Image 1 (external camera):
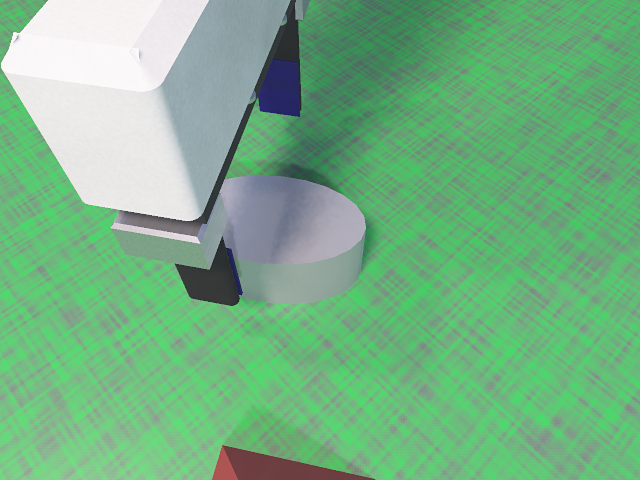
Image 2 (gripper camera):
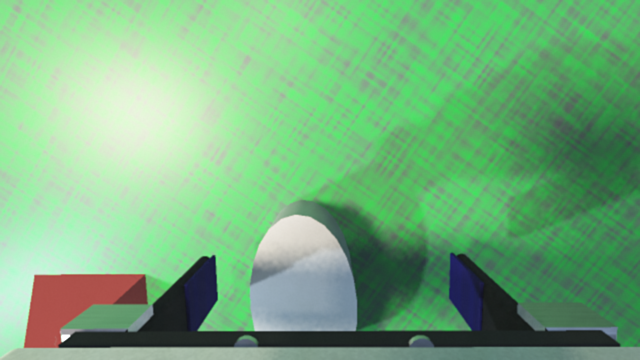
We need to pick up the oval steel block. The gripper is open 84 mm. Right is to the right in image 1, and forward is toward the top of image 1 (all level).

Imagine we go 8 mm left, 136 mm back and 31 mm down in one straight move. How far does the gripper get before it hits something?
About 34 mm
